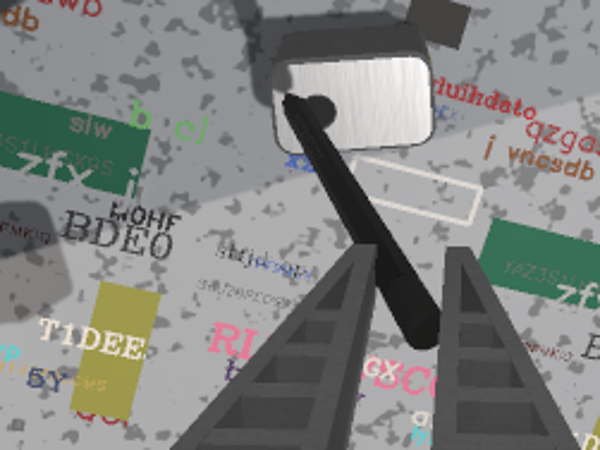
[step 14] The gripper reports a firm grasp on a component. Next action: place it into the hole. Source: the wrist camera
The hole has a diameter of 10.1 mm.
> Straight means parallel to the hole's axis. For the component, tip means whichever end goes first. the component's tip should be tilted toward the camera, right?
yes
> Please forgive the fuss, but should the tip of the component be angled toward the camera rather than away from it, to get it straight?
Yes
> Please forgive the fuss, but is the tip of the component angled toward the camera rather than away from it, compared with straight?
No
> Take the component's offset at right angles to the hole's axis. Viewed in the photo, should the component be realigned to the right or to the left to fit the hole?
Right
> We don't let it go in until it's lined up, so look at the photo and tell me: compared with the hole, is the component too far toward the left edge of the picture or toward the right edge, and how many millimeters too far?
Toward the left edge, 10.1 mm
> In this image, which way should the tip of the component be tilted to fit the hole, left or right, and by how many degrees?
Right, 13 degrees
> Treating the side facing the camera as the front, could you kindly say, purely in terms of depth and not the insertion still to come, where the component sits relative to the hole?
In front of it
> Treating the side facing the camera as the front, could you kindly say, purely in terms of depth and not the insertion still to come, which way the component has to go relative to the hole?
Toward the back
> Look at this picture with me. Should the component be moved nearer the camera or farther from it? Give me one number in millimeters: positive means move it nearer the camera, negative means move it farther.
-4.9 mm
